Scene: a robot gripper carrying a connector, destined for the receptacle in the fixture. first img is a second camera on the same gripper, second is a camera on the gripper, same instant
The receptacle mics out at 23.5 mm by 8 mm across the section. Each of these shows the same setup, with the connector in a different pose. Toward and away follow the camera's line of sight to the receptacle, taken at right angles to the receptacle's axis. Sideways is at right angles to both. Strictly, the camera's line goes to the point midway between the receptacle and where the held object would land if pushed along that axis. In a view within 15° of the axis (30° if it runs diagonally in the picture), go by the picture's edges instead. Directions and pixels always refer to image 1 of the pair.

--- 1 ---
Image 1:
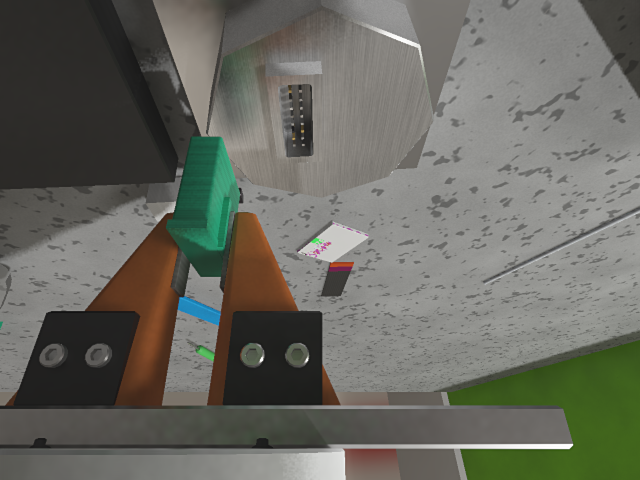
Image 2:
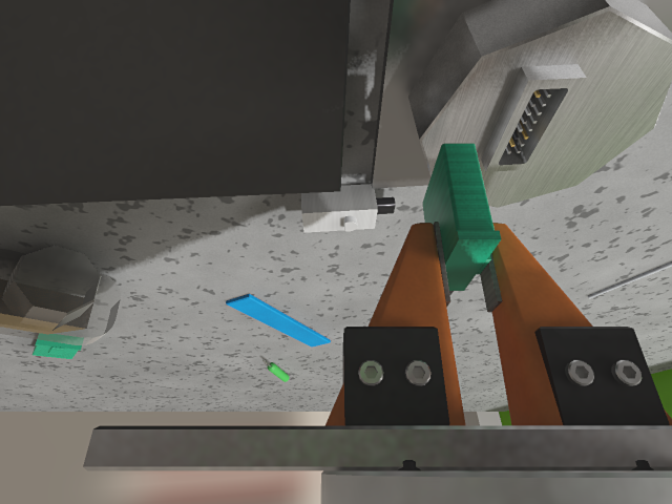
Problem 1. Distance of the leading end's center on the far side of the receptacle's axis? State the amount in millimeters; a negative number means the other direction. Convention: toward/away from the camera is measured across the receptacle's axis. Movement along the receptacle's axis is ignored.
9
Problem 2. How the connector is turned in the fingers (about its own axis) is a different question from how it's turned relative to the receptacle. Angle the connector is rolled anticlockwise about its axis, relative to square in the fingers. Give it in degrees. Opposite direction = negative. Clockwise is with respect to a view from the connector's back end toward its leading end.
0
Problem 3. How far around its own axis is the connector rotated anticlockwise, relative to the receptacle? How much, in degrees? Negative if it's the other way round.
0
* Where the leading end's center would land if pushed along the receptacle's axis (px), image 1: (219, 145)
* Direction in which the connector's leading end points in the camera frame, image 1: [0.00, -0.88, 0.48]

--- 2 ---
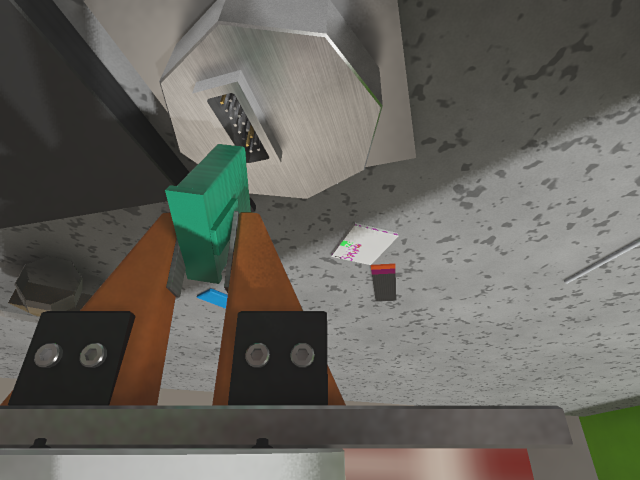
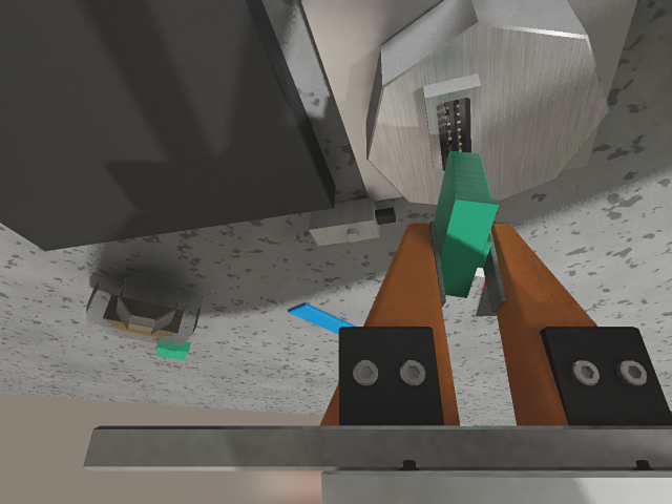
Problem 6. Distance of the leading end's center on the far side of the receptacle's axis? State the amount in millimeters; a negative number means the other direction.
6
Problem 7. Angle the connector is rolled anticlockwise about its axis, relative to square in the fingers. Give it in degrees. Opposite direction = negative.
-2
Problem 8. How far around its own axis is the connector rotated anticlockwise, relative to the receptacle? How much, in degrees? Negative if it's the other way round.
-17
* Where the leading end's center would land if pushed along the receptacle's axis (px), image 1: (243, 148)
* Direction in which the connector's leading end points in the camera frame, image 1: [0.18, -0.60, 0.78]

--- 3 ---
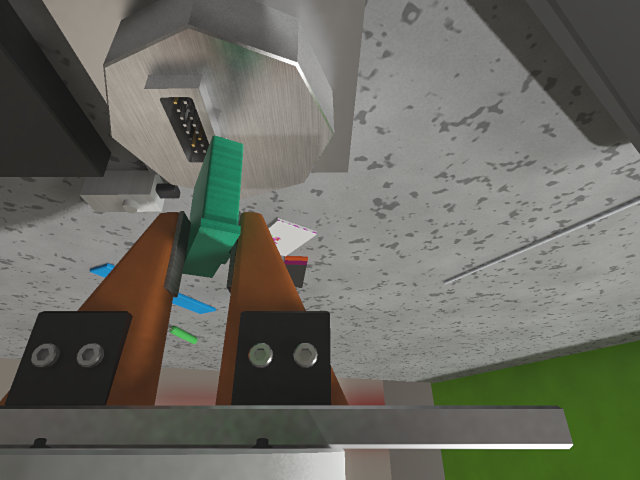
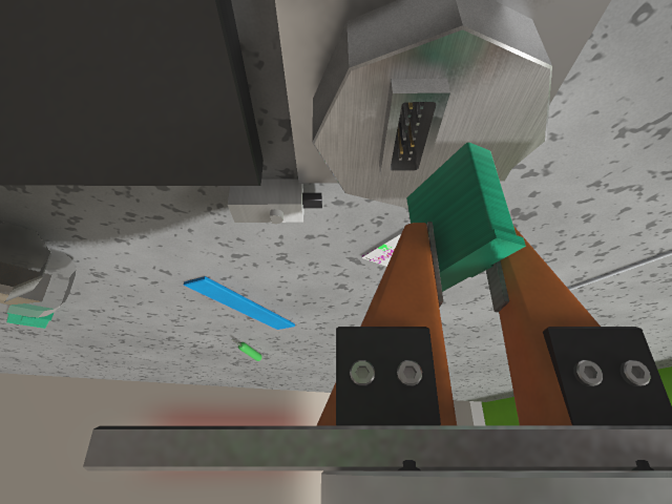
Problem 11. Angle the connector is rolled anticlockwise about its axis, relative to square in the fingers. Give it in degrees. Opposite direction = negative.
-27
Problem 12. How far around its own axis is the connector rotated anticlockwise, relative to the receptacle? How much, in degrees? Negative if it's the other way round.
-27
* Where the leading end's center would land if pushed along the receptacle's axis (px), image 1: (221, 138)
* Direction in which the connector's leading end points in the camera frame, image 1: [-0.04, -0.88, 0.48]

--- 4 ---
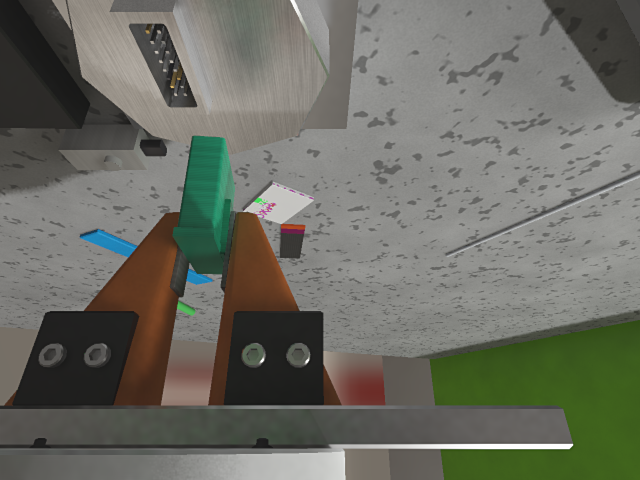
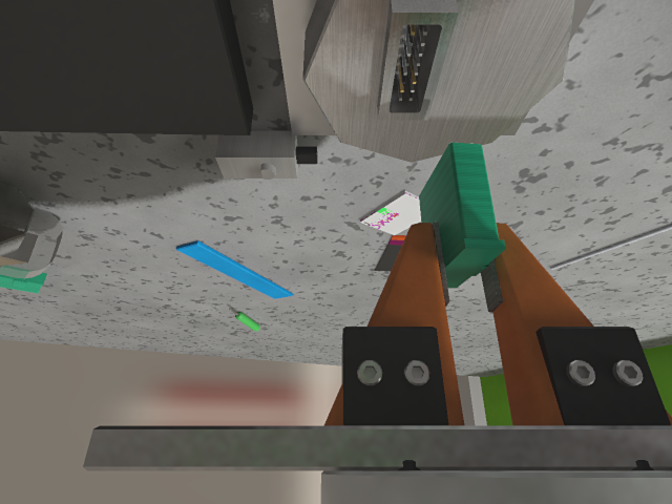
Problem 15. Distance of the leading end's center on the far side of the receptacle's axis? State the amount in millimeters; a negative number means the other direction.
10
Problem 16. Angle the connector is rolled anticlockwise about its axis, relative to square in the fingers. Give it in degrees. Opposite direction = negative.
-6
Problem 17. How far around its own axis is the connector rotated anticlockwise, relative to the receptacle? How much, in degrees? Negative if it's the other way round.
-6
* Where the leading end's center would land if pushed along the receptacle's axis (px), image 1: (222, 116)
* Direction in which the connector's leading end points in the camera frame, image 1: [0.00, -0.92, 0.39]

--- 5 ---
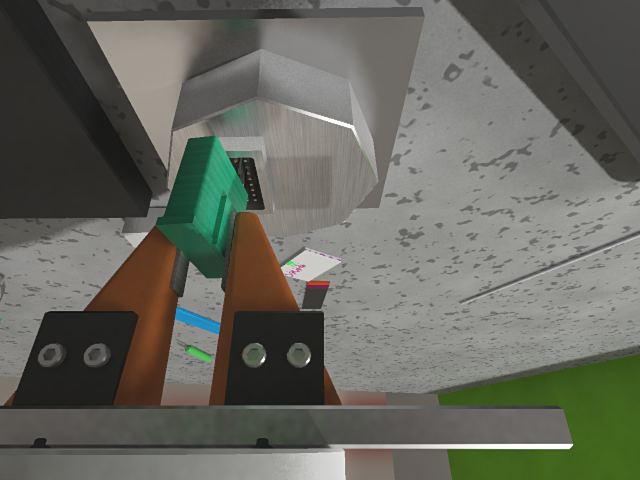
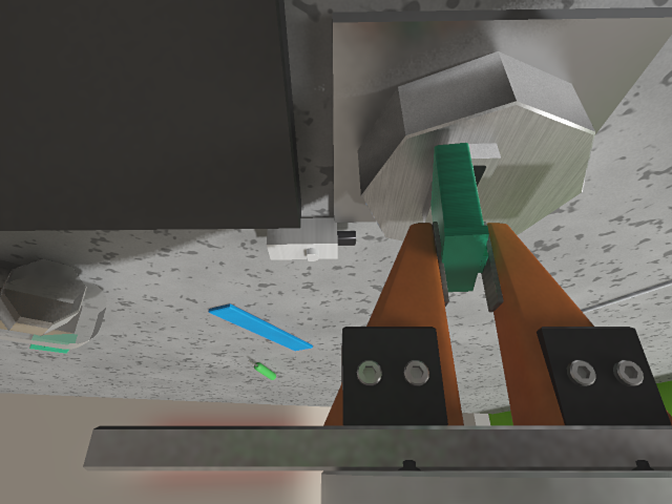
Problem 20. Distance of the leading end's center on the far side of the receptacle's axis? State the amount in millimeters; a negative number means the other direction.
-7
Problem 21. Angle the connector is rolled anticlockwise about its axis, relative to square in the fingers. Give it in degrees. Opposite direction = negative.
10
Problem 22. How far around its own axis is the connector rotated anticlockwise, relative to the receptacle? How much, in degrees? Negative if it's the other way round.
10
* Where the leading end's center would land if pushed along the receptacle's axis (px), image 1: (221, 166)
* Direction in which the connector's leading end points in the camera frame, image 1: [0.04, -0.85, 0.52]
